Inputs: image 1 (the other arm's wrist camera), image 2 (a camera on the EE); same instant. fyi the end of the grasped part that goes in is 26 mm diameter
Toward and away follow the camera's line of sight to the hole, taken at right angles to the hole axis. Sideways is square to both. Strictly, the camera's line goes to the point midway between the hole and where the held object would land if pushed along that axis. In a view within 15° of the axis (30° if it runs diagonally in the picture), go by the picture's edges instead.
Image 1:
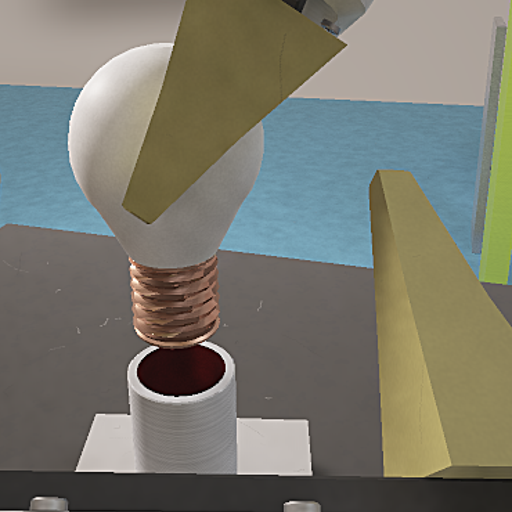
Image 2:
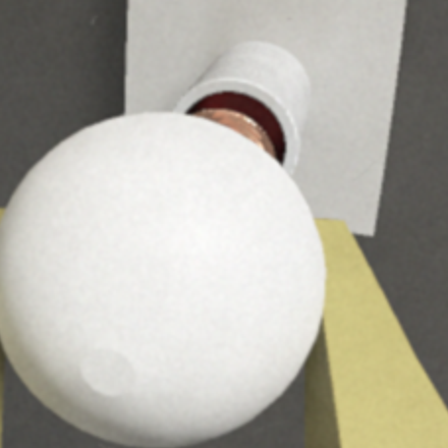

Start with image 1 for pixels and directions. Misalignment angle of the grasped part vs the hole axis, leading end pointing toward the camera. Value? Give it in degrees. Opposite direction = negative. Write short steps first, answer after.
If it were straight, the grasped part would be seen about 58° from end-on
It's seen about 58° from end-on
Its back end leans 58 - 58 = 0°
Answer: 0
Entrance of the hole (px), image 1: (181, 368)
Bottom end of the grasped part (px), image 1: (177, 326)
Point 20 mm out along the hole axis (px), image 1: (178, 311)
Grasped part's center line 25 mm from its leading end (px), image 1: (172, 250)
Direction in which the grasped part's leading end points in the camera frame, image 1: [0.03, 0.94, 0.34]
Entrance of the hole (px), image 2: (230, 145)
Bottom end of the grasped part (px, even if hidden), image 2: (220, 162)
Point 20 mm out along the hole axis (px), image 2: (216, 172)
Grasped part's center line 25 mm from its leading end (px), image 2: (198, 204)
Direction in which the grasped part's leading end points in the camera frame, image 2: [0.22, -0.40, 0.89]
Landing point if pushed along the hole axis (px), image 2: (230, 143)
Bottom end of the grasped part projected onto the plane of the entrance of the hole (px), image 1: (179, 368)
